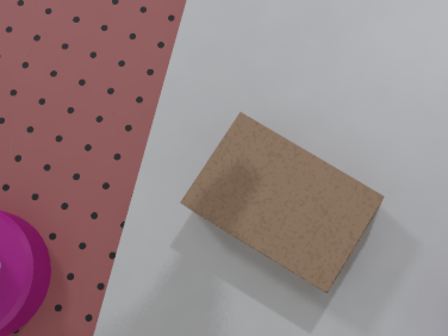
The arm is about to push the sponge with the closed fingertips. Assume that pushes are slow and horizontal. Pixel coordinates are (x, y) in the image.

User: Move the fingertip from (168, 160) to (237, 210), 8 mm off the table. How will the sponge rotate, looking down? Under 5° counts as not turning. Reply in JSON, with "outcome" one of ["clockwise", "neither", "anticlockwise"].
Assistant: {"outcome": "anticlockwise"}
